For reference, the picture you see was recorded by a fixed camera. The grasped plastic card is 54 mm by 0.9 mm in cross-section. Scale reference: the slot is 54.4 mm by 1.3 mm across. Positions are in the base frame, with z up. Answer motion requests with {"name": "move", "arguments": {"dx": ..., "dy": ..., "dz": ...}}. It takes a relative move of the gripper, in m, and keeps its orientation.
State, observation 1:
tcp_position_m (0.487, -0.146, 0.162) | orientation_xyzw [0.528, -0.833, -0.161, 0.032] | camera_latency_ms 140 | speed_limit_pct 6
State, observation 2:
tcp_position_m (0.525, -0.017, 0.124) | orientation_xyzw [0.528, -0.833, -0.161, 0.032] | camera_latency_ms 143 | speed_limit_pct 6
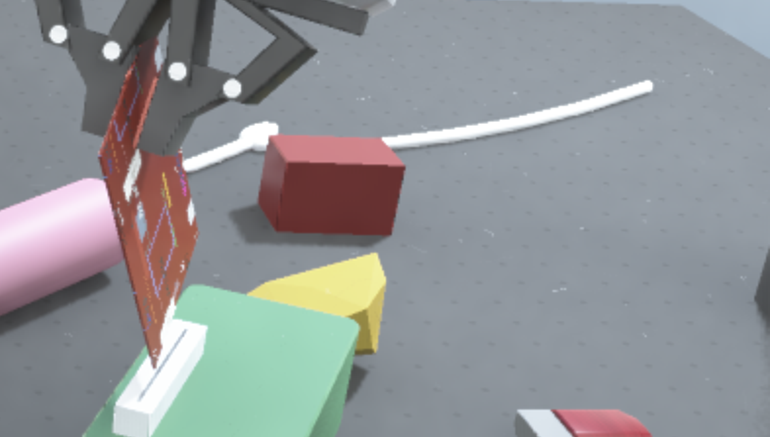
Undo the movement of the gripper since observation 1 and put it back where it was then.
{"name": "move", "arguments": {"dx": -0.038, "dy": -0.129, "dz": 0.038}}
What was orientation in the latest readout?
[0.528, -0.833, -0.161, 0.032]
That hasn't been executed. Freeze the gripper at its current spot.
{"name": "move", "arguments": {"dx": 0.000, "dy": 0.000, "dz": 0.000}}
